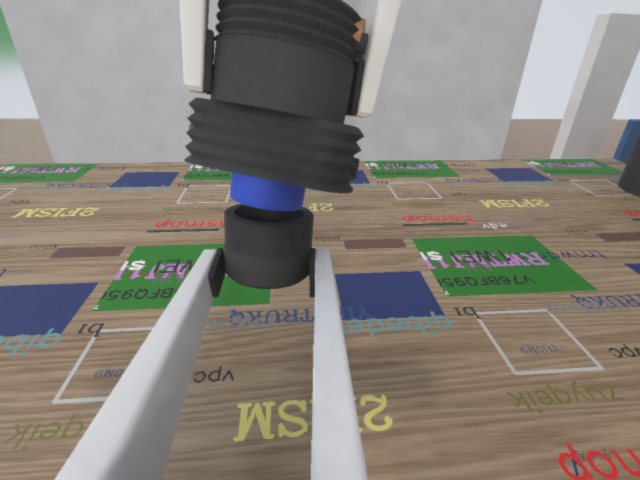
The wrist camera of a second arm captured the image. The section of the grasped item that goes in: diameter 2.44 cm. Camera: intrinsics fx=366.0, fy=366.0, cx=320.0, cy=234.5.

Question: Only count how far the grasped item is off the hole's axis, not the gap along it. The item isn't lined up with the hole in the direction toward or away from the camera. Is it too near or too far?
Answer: Too near
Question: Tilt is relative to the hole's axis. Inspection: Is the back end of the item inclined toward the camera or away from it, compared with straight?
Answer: The back end is inclined 2° away from the camera.
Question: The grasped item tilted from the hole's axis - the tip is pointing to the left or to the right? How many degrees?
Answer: Left, 7 deg
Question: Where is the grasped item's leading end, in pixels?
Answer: (266, 201)
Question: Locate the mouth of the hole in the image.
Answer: (269, 212)
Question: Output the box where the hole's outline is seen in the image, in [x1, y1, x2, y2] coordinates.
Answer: [233, 203, 304, 222]
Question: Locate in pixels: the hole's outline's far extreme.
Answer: (269, 203)
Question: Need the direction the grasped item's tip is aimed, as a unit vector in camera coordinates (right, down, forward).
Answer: [-0.18, 0.95, 0.26]
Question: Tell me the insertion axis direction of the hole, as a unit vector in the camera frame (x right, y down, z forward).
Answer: [-0.07, 0.95, 0.32]
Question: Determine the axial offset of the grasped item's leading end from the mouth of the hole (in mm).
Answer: 6.5 mm
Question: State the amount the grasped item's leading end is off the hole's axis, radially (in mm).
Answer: 10.8 mm
